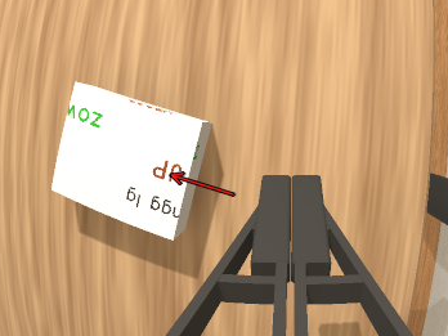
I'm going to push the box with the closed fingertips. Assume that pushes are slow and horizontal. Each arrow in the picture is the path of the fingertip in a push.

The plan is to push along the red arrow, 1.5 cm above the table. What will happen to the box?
It slides along with almost no turn.
